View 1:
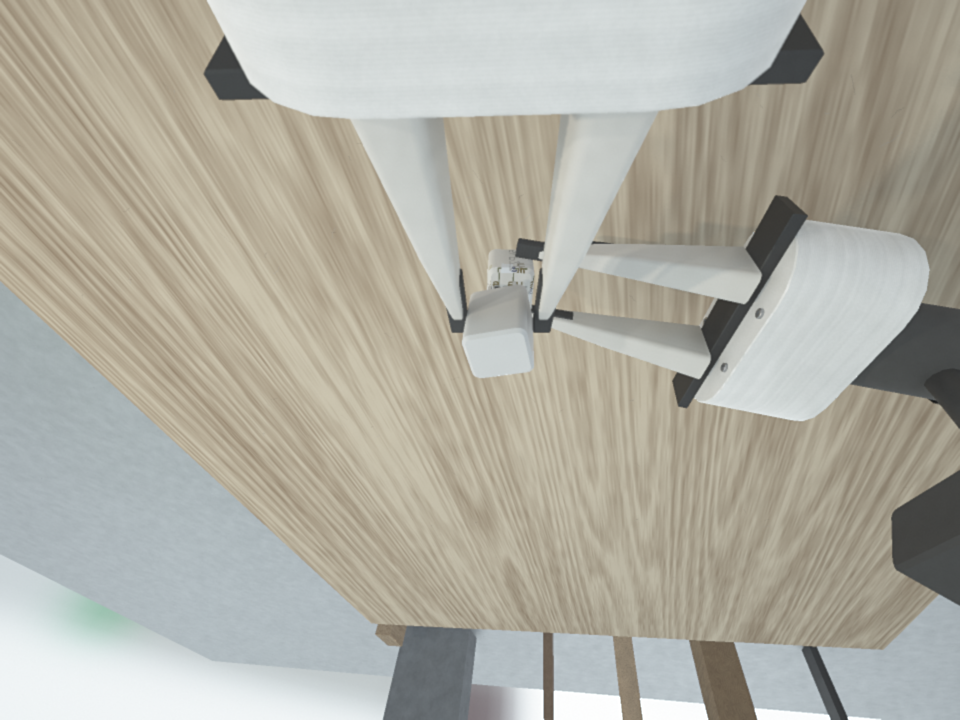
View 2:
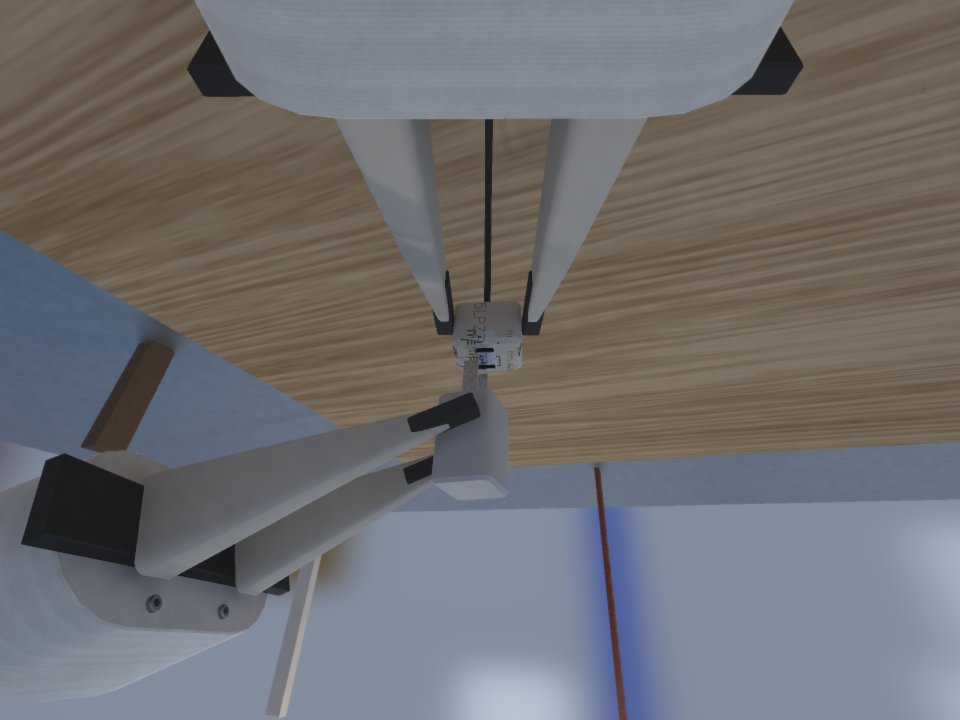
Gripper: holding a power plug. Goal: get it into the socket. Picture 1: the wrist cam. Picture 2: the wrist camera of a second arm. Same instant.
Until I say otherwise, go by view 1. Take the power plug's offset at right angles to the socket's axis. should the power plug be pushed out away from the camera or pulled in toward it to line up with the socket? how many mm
pushed out away from the camera, 4.7 mm
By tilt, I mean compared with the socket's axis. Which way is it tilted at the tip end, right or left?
right
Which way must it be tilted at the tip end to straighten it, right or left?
left
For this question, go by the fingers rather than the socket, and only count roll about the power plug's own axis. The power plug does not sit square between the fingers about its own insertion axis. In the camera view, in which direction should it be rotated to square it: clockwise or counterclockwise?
Clockwise
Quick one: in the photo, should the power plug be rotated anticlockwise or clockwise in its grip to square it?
It should be rotated clockwise in its grip.
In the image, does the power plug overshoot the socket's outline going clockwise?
No.
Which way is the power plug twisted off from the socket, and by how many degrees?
Counterclockwise, 15°
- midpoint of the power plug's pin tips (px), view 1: (503, 288)
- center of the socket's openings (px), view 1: (509, 293)
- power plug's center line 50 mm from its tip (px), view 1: (499, 349)
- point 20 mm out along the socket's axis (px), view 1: (509, 315)
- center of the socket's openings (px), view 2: (485, 358)
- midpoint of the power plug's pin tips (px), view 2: (476, 367)
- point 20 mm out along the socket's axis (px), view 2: (484, 397)
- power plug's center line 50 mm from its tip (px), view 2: (471, 477)
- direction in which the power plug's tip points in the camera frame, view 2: [0.03, -0.84, 0.55]
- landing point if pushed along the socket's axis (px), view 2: (476, 363)
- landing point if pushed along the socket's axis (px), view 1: (503, 286)
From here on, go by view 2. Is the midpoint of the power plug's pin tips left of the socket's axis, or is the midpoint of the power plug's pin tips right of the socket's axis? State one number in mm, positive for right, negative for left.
-4.1
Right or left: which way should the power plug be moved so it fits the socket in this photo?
right
